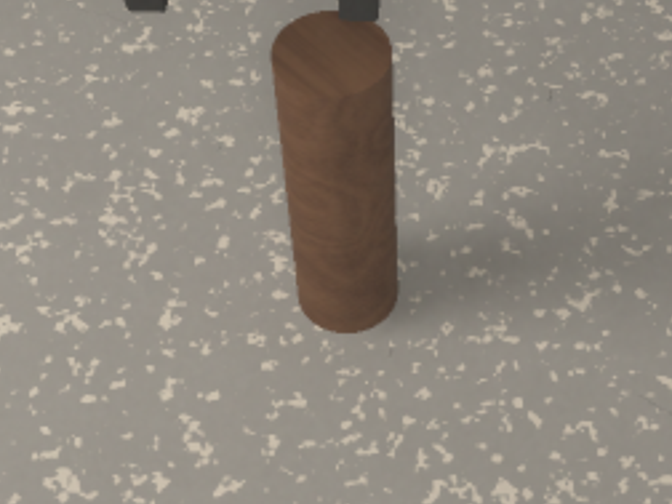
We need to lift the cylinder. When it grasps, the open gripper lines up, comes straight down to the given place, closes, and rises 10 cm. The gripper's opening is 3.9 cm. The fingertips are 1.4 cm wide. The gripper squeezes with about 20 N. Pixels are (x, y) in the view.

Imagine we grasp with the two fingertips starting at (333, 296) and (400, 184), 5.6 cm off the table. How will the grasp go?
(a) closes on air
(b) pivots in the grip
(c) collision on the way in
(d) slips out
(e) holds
c
